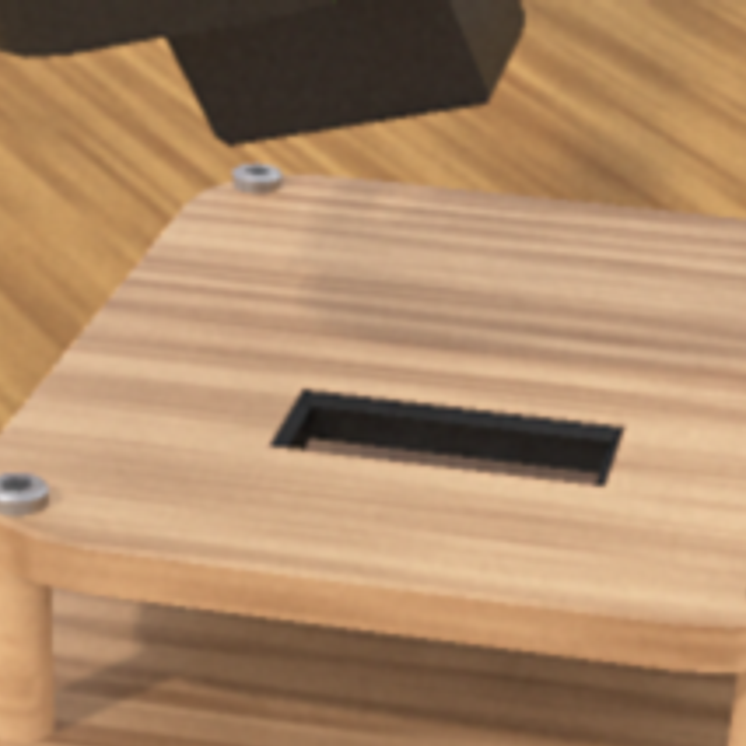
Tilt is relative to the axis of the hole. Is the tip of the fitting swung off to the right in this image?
Yes.
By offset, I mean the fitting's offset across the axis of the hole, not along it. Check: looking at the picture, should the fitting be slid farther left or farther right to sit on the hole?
Farther right
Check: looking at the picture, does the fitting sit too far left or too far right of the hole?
Too far left
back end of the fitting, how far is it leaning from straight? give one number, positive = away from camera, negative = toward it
-14°
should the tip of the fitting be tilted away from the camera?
no
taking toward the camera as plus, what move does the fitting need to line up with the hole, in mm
+7.7 mm
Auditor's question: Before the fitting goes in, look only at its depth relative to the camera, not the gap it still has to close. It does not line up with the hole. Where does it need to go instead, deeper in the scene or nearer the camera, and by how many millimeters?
Nearer the camera, 7.7 mm
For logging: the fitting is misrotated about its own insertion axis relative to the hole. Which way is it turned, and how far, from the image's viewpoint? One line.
clockwise 11 degrees
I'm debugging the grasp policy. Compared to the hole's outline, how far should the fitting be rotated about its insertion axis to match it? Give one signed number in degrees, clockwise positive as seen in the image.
-11°
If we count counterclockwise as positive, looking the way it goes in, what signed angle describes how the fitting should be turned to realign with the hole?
11°
